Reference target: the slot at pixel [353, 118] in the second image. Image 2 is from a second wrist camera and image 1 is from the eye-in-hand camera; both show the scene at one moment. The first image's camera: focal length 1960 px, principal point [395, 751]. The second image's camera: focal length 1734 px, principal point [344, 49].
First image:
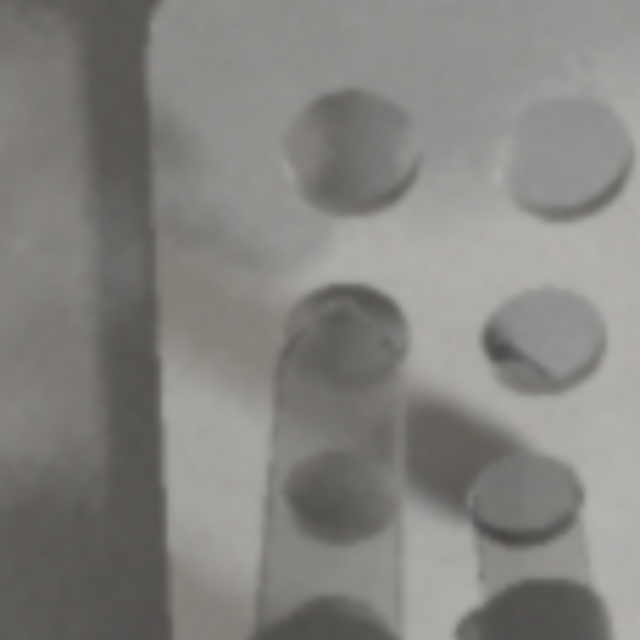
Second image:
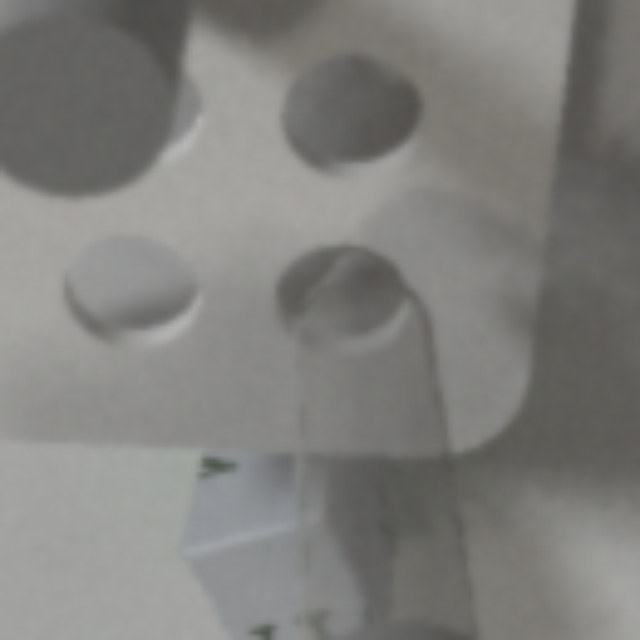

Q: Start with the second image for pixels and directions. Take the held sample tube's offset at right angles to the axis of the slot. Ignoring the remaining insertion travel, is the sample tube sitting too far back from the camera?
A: Yes.

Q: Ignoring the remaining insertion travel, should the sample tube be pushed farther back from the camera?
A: No.

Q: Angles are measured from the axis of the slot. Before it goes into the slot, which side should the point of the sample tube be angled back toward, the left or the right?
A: It should be angled back toward the right.

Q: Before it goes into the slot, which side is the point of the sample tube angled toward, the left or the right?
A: It's angled toward the left.

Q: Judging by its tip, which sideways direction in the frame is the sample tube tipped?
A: Left
